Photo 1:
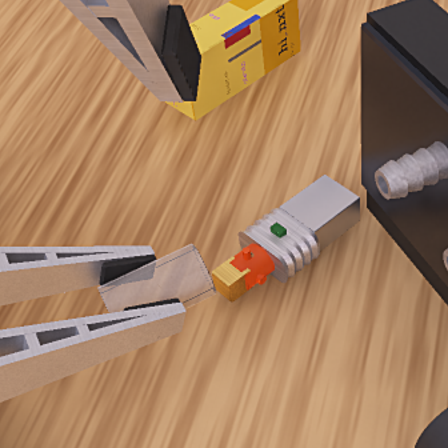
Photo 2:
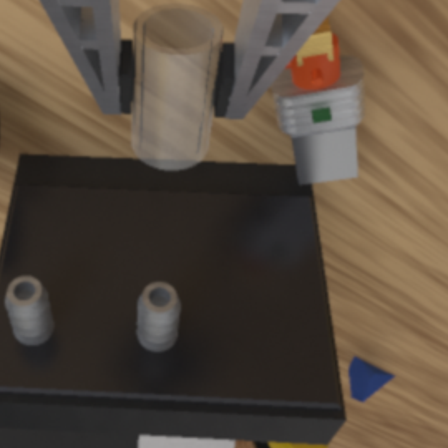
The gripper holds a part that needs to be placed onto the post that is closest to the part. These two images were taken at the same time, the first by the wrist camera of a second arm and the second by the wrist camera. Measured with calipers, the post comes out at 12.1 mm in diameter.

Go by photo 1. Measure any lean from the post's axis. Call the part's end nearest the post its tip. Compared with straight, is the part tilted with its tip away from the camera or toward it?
It's tilted with its tip toward the camera.
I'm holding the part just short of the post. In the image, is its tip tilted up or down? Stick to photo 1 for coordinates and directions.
Up
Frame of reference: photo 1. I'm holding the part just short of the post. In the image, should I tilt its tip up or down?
Down
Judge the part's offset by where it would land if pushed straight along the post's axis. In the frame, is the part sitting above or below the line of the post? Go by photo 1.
Below
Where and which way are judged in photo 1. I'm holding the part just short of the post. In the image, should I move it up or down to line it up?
up
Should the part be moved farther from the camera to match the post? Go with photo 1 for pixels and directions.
No
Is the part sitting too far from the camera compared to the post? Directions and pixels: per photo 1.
Yes
